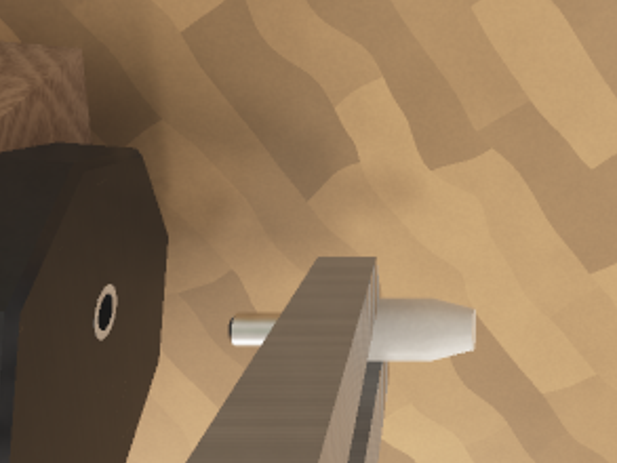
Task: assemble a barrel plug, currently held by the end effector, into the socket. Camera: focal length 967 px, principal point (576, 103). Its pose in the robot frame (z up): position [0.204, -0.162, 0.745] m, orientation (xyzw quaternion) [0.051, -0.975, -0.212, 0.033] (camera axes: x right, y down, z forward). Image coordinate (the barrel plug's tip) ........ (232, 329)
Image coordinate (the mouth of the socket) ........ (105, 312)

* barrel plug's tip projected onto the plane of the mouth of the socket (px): (100, 320)
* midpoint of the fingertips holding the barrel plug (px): (357, 309)
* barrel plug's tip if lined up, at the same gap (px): (235, 320)
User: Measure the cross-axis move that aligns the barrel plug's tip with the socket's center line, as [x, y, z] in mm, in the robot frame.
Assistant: [0.0, -0.1, -2.3]
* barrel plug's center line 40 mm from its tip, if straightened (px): (474, 344)
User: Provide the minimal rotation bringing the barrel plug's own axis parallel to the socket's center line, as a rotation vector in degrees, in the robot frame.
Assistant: [0, -3, -6]
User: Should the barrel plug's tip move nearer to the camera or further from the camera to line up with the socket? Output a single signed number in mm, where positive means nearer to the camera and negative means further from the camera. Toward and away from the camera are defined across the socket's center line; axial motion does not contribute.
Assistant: -1.7
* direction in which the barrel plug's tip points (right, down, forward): [-1.00, 0.00, 0.00]
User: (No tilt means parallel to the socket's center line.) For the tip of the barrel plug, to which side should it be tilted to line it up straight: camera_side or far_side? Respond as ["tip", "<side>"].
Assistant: ["tip", "camera_side"]
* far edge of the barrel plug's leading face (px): (236, 329)
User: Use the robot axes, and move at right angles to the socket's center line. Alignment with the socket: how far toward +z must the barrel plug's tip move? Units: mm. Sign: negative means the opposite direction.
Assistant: -2.3
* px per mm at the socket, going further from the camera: 2.2
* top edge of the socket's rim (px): (108, 293)
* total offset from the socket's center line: 2.3 mm
